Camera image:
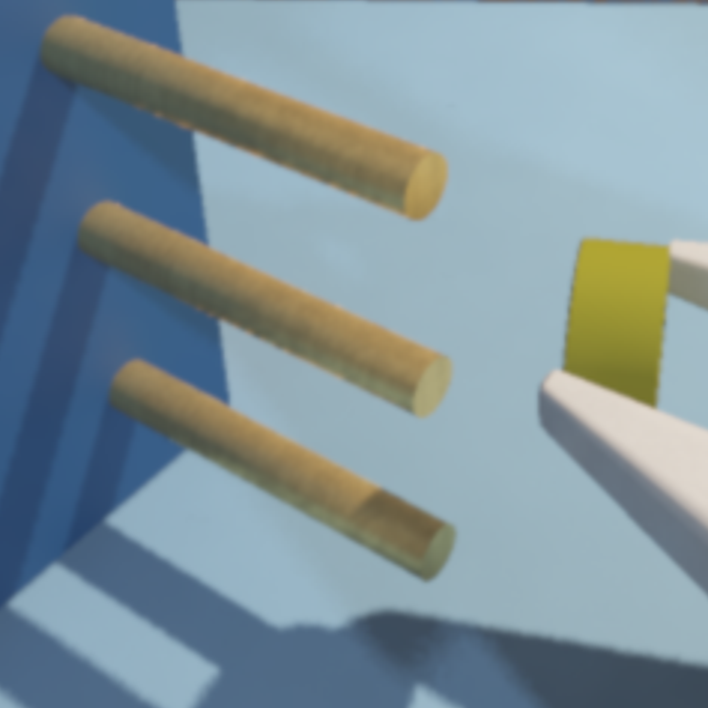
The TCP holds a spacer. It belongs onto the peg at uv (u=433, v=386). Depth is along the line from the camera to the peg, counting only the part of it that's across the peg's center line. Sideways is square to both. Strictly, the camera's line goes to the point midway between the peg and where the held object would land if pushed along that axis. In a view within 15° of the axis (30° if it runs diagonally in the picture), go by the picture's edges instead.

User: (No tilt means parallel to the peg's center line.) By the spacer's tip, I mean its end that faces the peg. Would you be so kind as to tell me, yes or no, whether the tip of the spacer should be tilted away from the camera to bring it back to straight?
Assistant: Yes
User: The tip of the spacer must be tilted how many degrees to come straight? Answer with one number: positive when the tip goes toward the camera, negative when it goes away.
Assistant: -16.3°
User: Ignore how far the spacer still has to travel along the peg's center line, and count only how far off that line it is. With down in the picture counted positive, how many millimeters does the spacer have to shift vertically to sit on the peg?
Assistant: 12.9 mm
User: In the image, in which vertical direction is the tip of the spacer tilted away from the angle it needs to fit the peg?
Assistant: Down
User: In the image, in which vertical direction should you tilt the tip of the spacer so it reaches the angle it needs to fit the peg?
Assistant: Up
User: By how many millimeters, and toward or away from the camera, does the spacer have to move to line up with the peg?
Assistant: 6.9 mm toward the camera.
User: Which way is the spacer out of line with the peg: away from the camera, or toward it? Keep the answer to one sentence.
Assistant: It is out of line away from the camera.
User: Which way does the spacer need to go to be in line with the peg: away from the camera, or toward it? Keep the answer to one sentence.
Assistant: It needs to go toward the camera.
